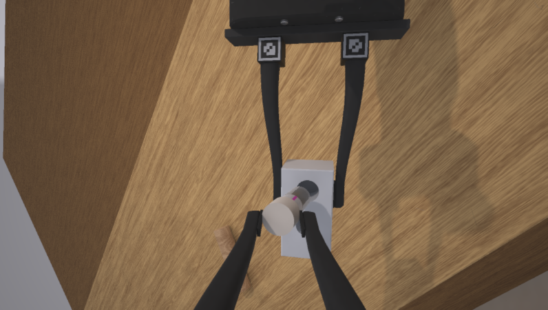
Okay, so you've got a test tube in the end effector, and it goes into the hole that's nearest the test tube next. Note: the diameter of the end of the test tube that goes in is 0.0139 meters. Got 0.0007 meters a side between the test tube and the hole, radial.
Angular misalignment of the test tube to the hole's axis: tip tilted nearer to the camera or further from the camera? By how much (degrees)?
2° further
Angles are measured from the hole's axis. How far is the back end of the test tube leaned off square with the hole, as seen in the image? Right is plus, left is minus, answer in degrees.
-10°
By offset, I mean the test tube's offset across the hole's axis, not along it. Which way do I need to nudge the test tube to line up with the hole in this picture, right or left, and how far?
Right, 3.7 mm
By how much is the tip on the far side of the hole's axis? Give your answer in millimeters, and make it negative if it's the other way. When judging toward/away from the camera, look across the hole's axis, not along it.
0.9
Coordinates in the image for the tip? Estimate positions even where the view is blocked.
(300, 196)
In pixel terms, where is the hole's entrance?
(307, 191)
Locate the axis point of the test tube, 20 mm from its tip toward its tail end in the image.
(290, 205)
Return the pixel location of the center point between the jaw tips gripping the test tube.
(281, 213)
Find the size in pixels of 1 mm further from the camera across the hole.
1.4
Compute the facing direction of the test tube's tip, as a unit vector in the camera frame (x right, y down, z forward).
[0.34, -0.11, 0.93]
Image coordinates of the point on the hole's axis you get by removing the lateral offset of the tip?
(306, 197)
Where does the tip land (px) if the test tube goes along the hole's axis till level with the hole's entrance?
(301, 190)
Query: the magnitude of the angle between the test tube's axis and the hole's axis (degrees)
10
